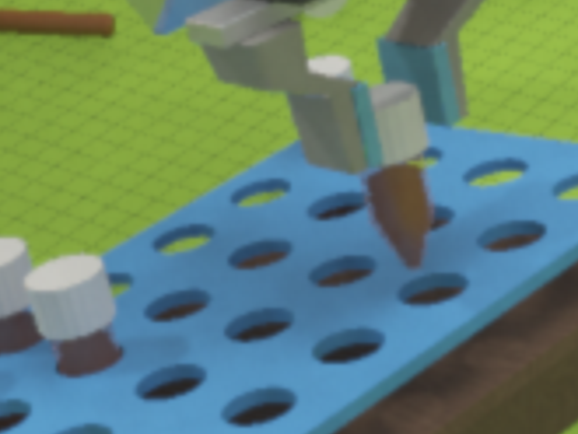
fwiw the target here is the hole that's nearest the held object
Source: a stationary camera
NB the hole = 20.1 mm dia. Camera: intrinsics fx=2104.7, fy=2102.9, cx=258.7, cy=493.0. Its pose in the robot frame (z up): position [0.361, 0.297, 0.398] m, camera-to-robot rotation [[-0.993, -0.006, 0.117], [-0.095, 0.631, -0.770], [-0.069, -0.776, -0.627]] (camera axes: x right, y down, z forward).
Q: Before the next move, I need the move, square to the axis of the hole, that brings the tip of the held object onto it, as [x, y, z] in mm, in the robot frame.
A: [-3.2, -3.3, 0.1]

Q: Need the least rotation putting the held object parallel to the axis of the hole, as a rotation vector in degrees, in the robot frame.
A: [-2, -1, 0]

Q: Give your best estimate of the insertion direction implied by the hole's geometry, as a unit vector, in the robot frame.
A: [-0.17, 0.14, -0.98]

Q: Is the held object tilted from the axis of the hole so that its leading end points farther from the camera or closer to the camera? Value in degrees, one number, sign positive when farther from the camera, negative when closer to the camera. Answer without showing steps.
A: -2

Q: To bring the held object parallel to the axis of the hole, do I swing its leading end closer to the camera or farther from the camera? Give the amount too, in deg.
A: Farther, 2°

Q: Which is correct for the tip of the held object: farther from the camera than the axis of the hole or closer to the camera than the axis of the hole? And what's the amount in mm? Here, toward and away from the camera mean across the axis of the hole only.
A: Unclear from this view: somewhere between 5.0 mm closer and 5.0 mm farther. I'd look again from closer, or from another side.
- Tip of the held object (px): (414, 267)
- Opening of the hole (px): (432, 289)
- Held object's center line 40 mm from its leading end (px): (383, 129)
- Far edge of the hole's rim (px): (429, 274)
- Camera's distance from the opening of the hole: 58.1 cm
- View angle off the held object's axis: 68°
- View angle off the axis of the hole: 65°
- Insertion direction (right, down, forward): [0.22, 0.84, 0.49]
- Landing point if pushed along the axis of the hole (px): (420, 296)
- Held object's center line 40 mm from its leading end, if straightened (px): (385, 130)
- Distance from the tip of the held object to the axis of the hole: 4.6 mm
